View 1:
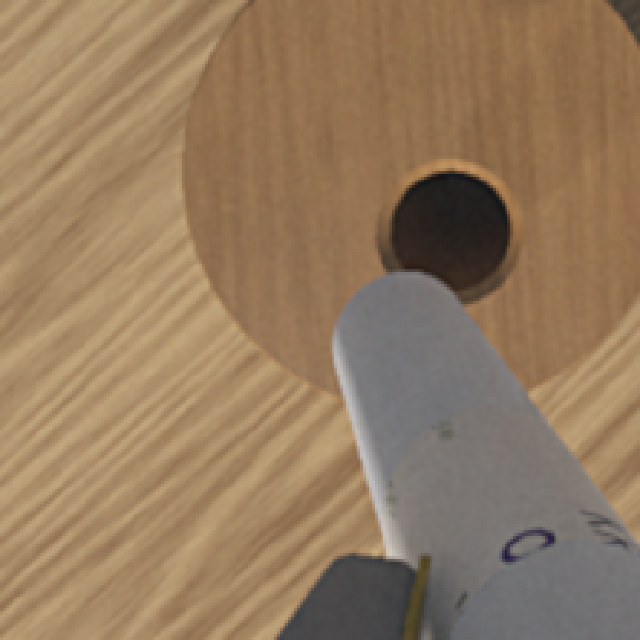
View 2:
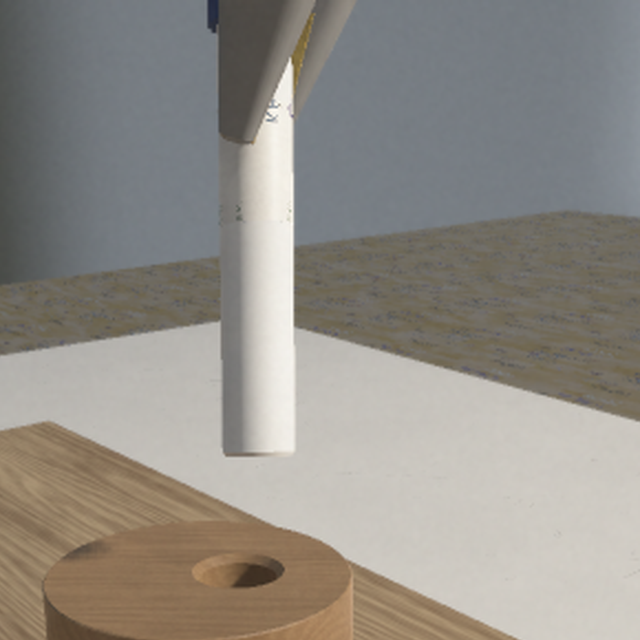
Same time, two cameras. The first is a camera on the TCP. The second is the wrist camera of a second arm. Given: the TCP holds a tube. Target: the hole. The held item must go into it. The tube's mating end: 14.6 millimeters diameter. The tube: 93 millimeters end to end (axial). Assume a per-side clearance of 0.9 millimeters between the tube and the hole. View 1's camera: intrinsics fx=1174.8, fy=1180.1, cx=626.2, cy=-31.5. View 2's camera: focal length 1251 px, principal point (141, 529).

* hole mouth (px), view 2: (237, 570)
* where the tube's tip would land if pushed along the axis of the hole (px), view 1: (429, 274)
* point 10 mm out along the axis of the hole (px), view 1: (441, 251)
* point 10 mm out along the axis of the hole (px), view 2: (236, 526)
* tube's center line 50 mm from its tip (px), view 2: (256, 205)
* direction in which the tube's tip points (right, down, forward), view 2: [0.02, 1.00, 0.08]
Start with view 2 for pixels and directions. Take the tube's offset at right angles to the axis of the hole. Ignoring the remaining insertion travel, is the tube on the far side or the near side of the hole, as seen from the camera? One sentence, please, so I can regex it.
It is on the near side.
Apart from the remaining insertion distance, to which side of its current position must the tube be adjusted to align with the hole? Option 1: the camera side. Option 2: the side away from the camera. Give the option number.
2
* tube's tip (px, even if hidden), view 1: (399, 336)
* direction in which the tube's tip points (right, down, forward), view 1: [-0.32, 0.02, 0.95]
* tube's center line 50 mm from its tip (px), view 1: (494, 530)
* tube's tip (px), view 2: (258, 456)
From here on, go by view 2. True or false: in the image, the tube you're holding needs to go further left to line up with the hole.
True
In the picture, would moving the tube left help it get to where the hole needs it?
Yes
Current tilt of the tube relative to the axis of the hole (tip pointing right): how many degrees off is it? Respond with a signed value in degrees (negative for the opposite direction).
-1
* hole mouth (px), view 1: (449, 233)
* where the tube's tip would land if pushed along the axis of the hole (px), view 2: (261, 576)
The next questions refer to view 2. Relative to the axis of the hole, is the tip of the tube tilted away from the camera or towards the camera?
towards
